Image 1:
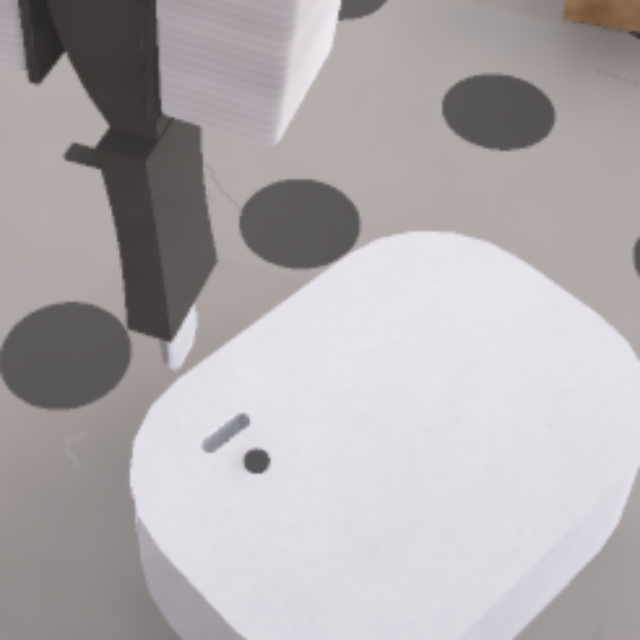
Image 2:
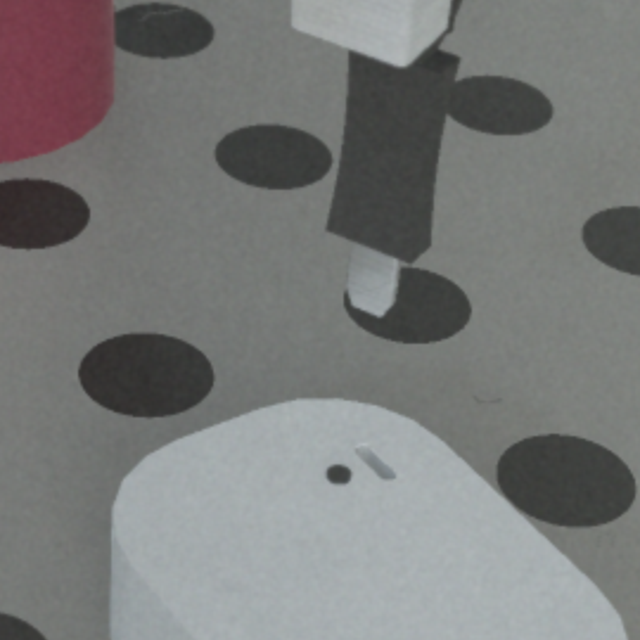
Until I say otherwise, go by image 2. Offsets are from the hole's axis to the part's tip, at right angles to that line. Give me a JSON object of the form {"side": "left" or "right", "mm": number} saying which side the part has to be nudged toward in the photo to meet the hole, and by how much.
{"side": "right", "mm": 2}
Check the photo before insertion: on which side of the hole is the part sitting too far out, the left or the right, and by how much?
The left, 2 mm
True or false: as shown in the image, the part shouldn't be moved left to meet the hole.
True
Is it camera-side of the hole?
No.
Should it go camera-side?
Yes.
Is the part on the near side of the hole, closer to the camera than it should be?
No
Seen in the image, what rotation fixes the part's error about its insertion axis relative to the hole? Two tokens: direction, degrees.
clockwise 25
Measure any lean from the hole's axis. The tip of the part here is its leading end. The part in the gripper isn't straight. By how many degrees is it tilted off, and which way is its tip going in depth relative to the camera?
2°, tip toward the camera
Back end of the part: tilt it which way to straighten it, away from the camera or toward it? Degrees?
Toward the camera, 2°
